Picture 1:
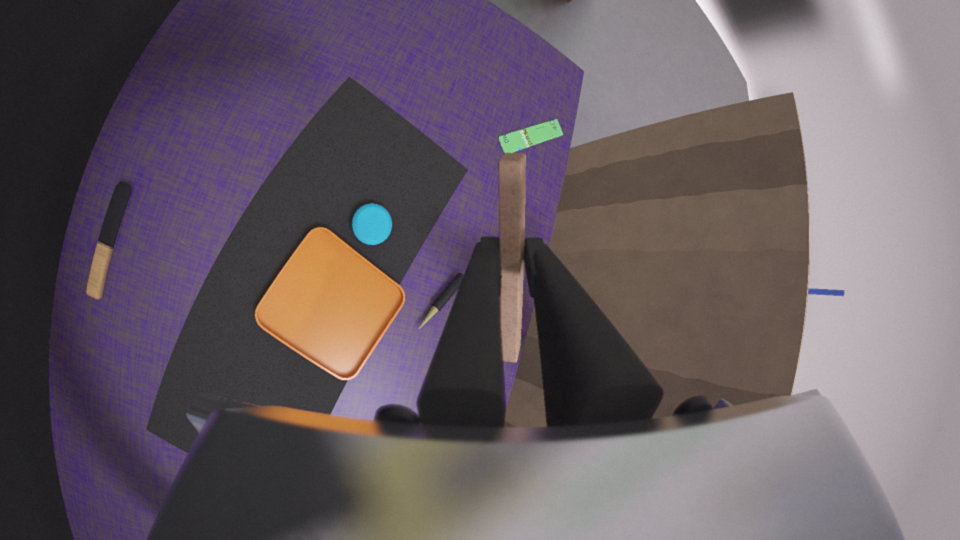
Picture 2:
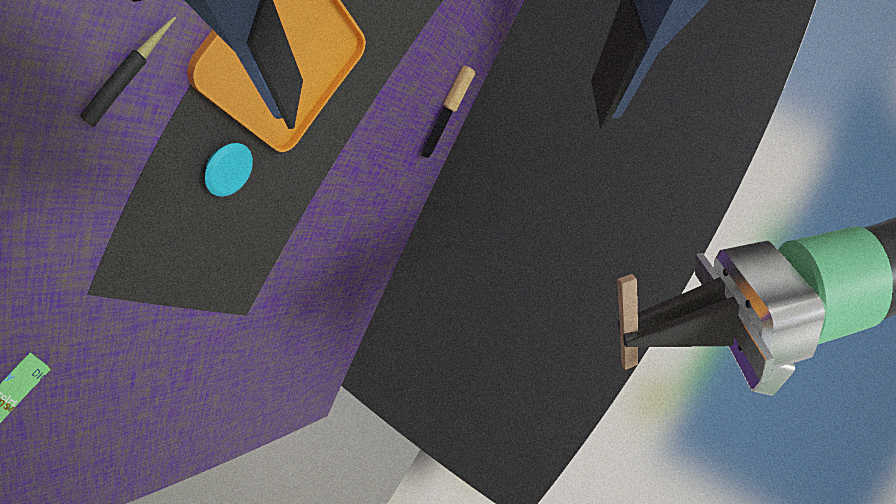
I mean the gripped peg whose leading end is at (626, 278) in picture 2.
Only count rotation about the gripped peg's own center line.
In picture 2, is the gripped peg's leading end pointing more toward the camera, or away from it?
toward
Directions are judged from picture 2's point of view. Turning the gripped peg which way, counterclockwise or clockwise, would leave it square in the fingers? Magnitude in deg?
12 degrees clockwise
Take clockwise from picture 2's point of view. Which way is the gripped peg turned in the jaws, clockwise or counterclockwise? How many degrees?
12 degrees counterclockwise
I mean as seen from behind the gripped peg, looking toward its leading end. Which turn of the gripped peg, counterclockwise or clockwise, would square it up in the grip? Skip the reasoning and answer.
counterclockwise
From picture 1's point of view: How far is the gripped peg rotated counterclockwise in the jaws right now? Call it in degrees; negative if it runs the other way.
-12
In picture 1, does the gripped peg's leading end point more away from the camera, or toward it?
away
